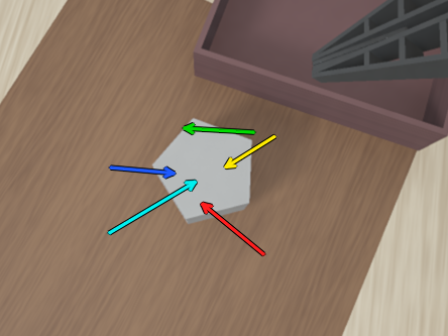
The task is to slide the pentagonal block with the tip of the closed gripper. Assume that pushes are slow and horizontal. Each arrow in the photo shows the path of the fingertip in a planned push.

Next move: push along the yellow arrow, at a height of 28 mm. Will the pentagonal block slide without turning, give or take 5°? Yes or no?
Yes
